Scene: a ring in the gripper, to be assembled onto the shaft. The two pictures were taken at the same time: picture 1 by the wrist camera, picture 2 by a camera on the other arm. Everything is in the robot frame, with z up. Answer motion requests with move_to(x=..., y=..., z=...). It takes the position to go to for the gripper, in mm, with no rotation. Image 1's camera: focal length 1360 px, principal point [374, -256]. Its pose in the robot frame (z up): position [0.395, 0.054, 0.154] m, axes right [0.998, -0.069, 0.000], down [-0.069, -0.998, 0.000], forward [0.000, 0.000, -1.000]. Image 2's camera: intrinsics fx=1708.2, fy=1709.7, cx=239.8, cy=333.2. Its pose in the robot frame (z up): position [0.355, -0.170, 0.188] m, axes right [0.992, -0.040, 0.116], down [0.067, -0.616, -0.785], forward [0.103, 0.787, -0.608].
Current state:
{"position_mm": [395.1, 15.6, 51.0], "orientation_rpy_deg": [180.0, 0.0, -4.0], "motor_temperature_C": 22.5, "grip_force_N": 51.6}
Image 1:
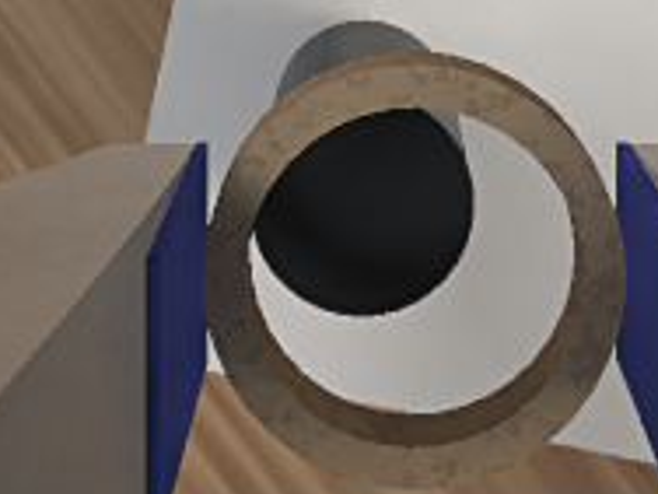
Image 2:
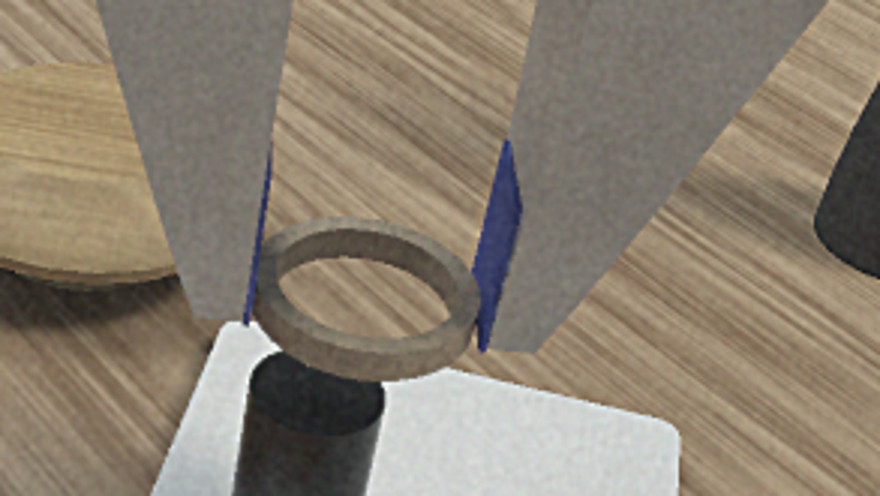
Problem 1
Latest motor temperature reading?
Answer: 22.5 C

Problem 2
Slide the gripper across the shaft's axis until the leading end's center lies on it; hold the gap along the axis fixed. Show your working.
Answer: Now at [395.1, 15.6, 51.0]
Move by [-4.1, -0.7, 0.0]
x: 395.1 - 4.1 = 391.0
y: 15.6 - 0.7 = 14.9
z: 51.0 + 0.0 = 51.0
=> move_to(x=391.0, y=14.9, z=51.0)

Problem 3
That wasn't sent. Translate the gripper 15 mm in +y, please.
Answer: move_to(x=395.1, y=30.6, z=51.0)
